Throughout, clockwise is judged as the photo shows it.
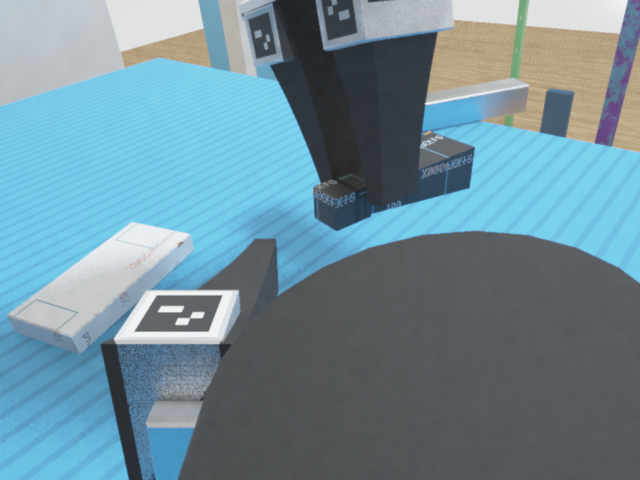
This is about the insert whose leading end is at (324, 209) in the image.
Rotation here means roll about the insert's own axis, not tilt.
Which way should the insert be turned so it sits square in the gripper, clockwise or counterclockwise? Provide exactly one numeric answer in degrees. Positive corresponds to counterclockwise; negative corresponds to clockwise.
+16.0

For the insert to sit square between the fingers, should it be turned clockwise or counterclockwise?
counterclockwise
